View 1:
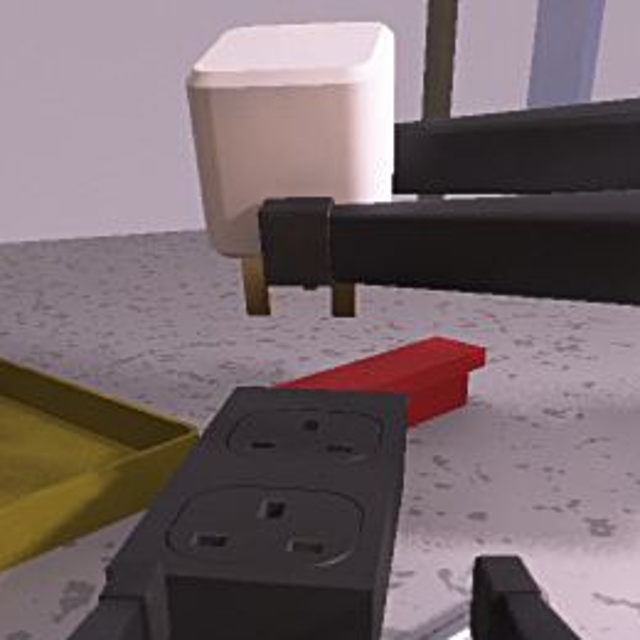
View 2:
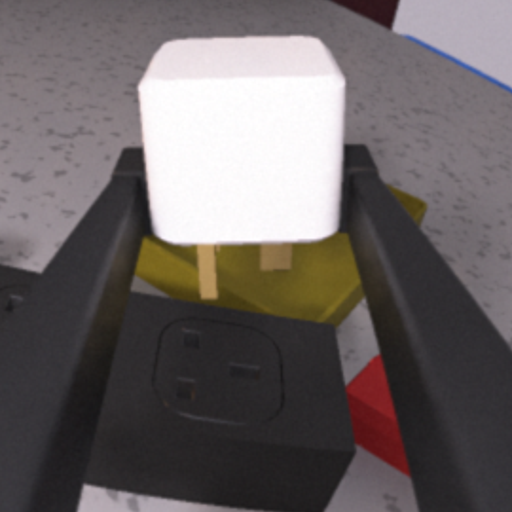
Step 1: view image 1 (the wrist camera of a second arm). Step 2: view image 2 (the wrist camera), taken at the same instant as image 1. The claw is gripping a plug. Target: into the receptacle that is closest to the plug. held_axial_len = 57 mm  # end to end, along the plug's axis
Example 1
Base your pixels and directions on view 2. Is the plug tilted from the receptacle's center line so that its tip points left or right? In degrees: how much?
13° right
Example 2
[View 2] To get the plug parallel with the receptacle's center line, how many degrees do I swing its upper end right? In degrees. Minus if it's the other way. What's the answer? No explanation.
13
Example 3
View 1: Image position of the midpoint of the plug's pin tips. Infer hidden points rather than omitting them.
(308, 296)
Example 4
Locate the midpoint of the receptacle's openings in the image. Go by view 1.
(305, 433)
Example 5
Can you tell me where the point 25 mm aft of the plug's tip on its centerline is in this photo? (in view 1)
(302, 198)
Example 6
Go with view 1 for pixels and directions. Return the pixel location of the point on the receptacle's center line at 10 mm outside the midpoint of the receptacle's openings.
(305, 400)
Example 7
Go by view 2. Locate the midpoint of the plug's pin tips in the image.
(247, 267)
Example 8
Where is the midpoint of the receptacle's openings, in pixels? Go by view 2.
(220, 367)
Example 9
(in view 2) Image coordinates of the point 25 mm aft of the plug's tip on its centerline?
(245, 182)
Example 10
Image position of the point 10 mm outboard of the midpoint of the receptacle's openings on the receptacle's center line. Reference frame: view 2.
(226, 343)
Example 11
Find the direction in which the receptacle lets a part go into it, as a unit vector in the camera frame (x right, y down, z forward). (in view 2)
[-0.19, 0.88, 0.43]
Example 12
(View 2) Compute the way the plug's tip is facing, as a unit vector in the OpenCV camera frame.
[0.04, 0.91, 0.42]
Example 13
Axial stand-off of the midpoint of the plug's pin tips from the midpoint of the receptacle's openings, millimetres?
38.3 mm
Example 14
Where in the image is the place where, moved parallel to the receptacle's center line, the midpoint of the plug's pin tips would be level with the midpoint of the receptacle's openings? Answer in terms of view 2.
(220, 370)
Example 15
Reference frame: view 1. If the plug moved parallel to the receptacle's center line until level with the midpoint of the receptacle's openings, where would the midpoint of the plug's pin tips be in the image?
(309, 433)
